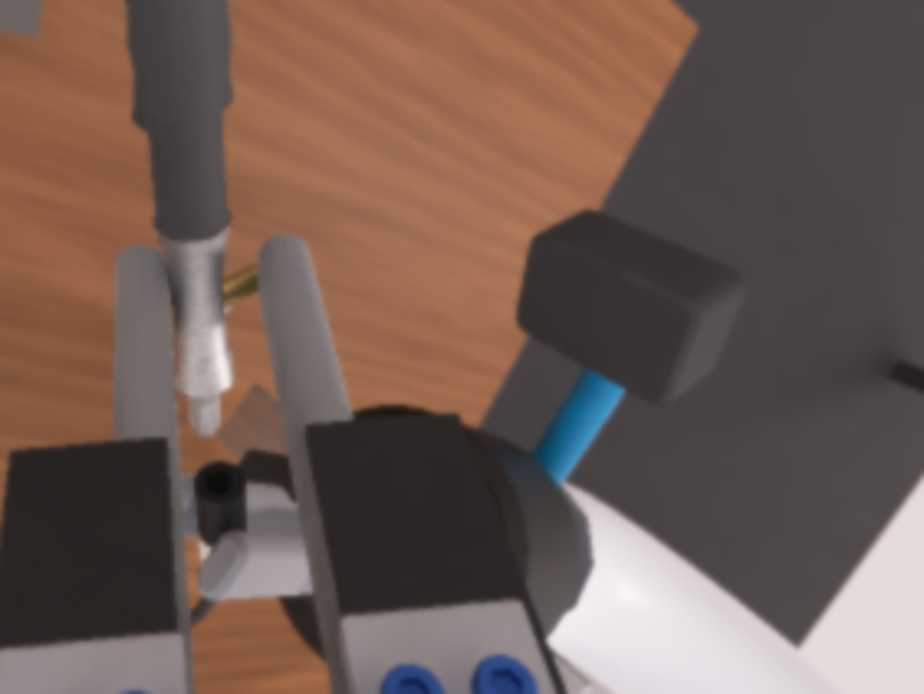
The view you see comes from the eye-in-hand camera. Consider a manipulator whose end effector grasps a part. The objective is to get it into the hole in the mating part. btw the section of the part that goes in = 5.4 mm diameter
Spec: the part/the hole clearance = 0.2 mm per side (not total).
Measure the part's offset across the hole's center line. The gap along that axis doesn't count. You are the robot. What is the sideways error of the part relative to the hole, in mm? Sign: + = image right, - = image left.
-1.9 mm
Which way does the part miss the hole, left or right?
left
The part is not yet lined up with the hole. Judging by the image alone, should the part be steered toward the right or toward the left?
Toward the right
